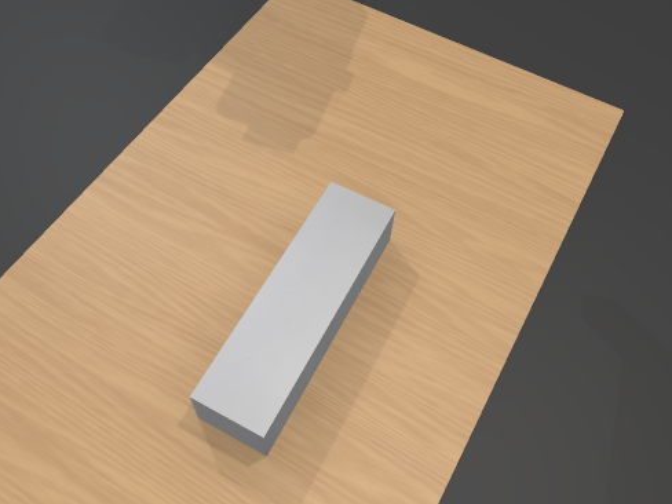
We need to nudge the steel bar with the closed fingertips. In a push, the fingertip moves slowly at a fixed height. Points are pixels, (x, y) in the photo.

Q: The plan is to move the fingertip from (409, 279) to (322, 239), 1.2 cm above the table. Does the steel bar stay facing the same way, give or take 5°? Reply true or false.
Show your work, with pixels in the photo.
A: In the photo, it goes mostly left.
The center of mass is at (301, 309).
The push's line passes above the center of mass.
Pushing left, above the center of mass, turns it counterclockwise.
Answer: false
